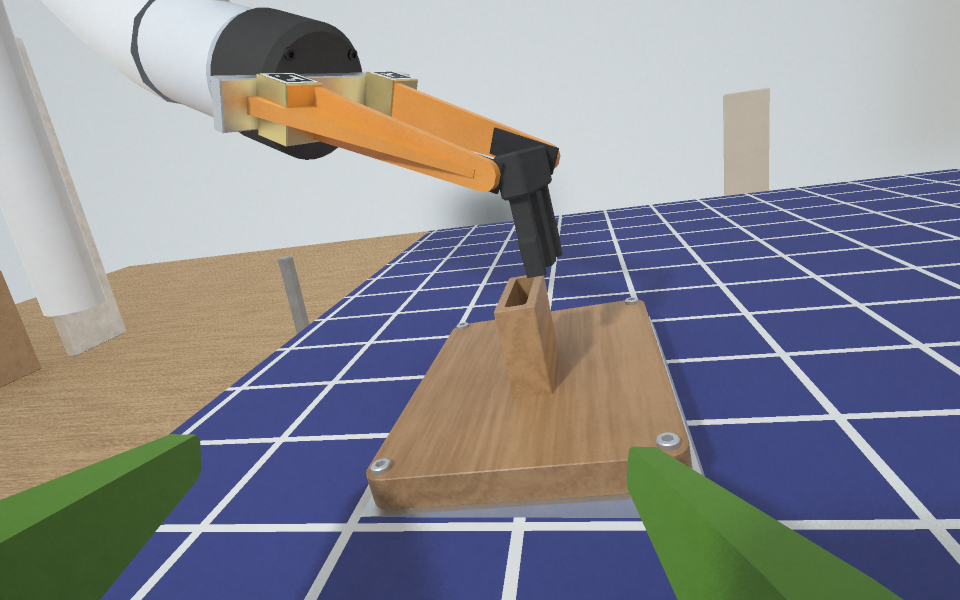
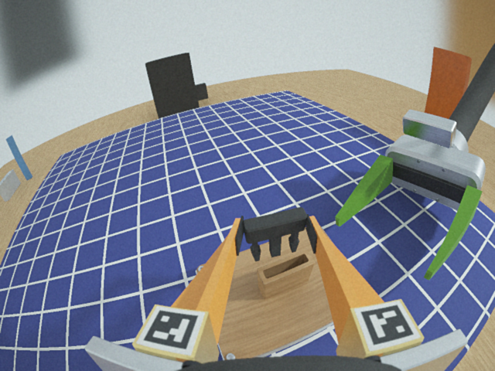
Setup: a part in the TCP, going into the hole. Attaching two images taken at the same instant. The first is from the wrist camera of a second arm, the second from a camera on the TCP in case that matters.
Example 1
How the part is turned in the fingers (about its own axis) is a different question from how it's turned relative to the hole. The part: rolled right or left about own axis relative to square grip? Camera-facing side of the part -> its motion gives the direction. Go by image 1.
right
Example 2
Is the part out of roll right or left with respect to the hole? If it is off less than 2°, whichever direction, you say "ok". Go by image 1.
left
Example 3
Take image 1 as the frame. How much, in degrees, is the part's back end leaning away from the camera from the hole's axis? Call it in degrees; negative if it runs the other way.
2
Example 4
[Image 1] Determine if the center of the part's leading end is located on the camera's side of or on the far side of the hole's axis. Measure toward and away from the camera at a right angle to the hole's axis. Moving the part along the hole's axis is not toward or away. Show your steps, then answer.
Image 1: leading end at (546, 265), hole at (520, 290)
Image 2: leading end at (274, 253), hole at (286, 266)
Let g be the gap along the axis, d the offset away from image 1's camera, and s the offset to the right in image 1
s ≈ 11.0 mm
In image 1 it looks 7.2 mm out along the axis: 0.96 g + 0.27 d - 0.01 s = 7.2
In image 2 it looks -9.7 mm across the axis (right is positive): -0.75 d - 0.66 s = -9.7
Solving: g = 6.7 mm, d = 3.3 mm
Answer: far side
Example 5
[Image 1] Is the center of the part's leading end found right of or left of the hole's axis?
right
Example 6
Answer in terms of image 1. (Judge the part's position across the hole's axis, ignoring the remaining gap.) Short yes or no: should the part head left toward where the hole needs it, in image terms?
Yes
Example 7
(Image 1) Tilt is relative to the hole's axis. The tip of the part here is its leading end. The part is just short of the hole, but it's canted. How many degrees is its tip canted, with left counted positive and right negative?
-2°
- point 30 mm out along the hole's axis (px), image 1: (504, 210)
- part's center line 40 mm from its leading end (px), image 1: (521, 157)
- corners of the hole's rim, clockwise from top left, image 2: (262, 270), (304, 253), (309, 261), (266, 279)
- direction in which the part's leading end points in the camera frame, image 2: [0.09, 0.72, 0.69]
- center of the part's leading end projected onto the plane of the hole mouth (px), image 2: (274, 257)
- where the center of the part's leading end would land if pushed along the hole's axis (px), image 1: (549, 282)
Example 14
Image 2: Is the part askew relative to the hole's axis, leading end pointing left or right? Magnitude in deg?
right, 1°
